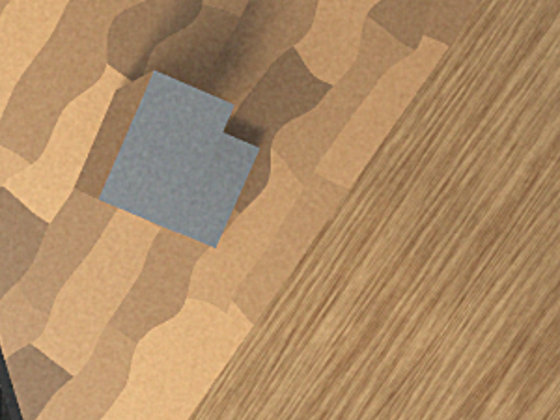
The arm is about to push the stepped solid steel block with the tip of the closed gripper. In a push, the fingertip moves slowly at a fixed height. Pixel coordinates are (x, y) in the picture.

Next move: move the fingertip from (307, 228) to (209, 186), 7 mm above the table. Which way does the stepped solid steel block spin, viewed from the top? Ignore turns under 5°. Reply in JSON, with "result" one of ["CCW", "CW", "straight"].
{"result": "straight"}
